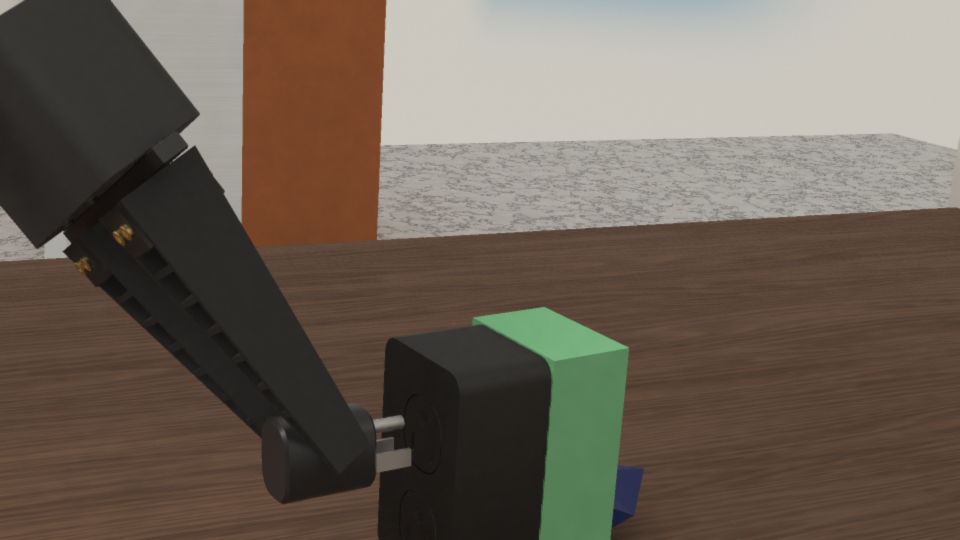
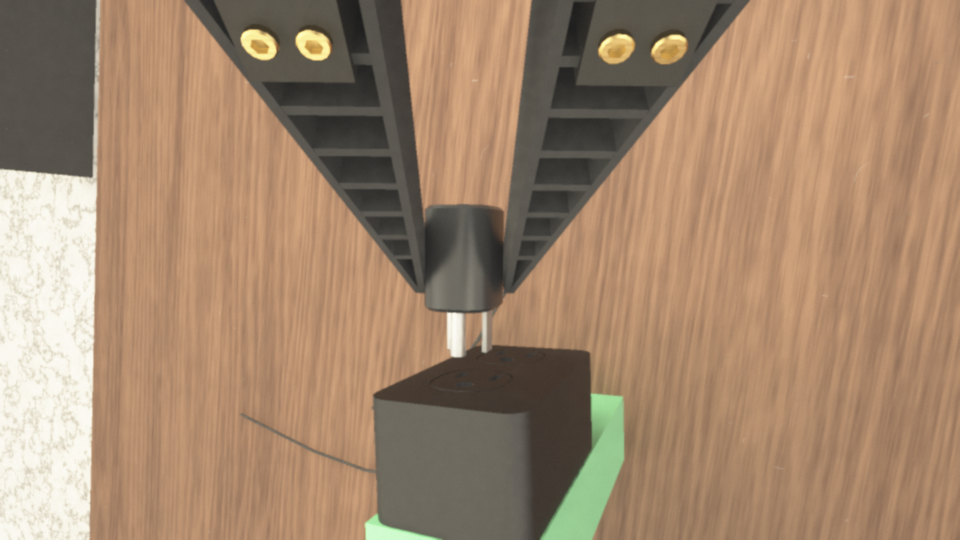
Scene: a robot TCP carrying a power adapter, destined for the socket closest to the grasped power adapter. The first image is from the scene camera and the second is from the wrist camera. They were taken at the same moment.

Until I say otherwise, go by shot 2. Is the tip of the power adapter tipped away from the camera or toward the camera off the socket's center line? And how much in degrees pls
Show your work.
If it were straight, the power adapter would be seen about 78° from end-on
It's seen about 77° from end-on
Its tail end leans 78 - 77 = 1° toward the camera, so its tip points away from the camera
So: 1 deg away

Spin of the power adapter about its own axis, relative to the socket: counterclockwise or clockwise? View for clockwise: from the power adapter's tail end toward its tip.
counterclockwise

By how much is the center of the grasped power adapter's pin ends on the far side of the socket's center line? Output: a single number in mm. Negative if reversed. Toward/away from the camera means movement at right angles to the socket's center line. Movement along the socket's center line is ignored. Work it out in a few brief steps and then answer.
Shot 2: tip at (464, 353), socket at (471, 379)
Shot 1: tip at (402, 437), socket at (422, 434)
Let g be the gap along the axis, d the offset away from shot 2's camera, and s the offset to the right in shot 2
s ≈ -2.2 mm
In shot 2 it looks 8.9 mm out along the axis: 0.97 g + 0.25 d = 8.9
In shot 1 it looks -0.3 mm across the axis (down is positive): 1.0 d - 0.02 s = -0.3
Solving: g = 9.3 mm, d = -0.3 mm
So: -0.3

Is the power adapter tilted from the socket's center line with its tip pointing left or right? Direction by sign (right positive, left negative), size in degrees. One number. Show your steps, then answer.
Tip at (464, 353)
30 mm back along its center line: (464, 263)
If it were straight, that would be at (461, 263)
The difference has a component of 3.3 px right
At about 3.0 px/mm, that's 3.3 / 3.0 = 1.1 mm
Its tail end leans asin(1.1 / 30) = 2° that way, so its tip points left
So: -2

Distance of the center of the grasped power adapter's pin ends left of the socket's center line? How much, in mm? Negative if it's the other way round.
2.2

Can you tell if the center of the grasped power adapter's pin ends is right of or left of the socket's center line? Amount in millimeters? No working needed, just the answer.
2.2 mm left

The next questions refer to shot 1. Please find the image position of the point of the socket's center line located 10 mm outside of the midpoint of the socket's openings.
(398, 439)

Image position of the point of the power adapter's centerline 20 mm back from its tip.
(351, 446)

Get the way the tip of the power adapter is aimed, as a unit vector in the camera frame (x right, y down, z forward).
[0.85, -0.10, 0.51]

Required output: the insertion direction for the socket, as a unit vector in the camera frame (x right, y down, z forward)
[0.83, -0.10, 0.54]

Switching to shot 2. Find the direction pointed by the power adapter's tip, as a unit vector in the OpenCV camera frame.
[-0.01, 1.00, 0.07]

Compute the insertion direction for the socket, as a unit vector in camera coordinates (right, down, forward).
[0.03, 1.00, 0.05]

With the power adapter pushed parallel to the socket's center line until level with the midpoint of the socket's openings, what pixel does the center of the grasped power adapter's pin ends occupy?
(465, 380)

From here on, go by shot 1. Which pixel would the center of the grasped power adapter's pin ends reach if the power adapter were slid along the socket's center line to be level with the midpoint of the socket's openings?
(424, 432)
